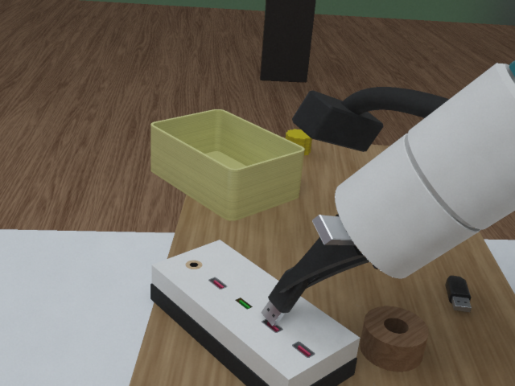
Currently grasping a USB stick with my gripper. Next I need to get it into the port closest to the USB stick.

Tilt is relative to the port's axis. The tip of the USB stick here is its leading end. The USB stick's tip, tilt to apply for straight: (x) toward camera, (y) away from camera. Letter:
y
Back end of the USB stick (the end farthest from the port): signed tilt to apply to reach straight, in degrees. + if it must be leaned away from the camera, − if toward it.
-6°
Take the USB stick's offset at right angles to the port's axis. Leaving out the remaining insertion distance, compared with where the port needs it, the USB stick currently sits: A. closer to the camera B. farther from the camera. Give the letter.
B
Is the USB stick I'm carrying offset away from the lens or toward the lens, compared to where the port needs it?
It's offset away from the lens.
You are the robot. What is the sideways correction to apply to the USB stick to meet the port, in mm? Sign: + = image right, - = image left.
+2.7 mm
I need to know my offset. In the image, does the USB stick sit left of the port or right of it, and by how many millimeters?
Left of it, 2.7 mm
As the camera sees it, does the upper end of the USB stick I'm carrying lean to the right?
Yes
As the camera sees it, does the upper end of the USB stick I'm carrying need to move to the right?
No
